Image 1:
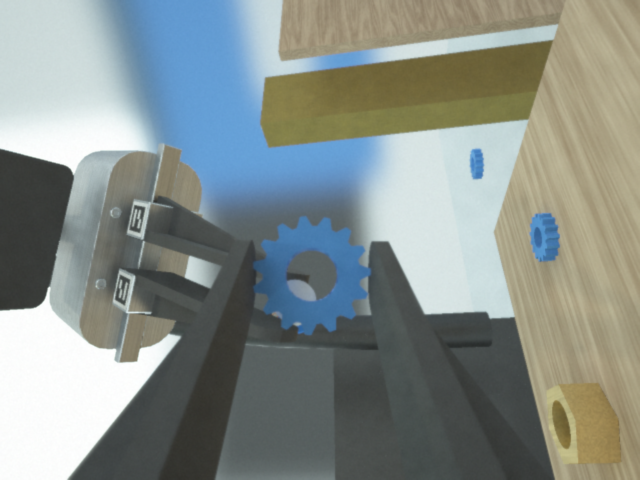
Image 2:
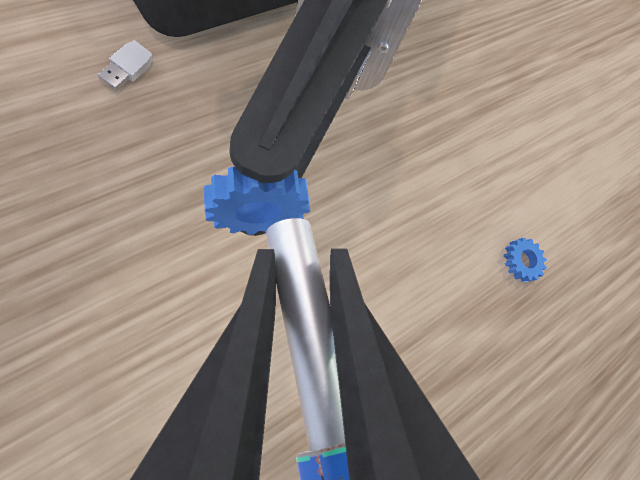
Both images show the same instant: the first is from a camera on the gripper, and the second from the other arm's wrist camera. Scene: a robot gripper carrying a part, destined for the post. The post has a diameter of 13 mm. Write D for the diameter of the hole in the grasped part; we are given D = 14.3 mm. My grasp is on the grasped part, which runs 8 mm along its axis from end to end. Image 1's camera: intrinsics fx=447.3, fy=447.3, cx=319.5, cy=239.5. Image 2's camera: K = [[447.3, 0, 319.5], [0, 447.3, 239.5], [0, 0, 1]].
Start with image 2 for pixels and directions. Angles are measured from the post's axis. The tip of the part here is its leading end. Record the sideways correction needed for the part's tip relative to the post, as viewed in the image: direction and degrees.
Right, 5°

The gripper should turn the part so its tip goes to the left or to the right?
So the tip goes to the right.

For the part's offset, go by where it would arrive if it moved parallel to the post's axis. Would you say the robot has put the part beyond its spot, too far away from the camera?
Yes

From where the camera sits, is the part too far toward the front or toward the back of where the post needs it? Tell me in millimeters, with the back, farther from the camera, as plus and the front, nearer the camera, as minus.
+3.1 mm

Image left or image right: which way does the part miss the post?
Image left
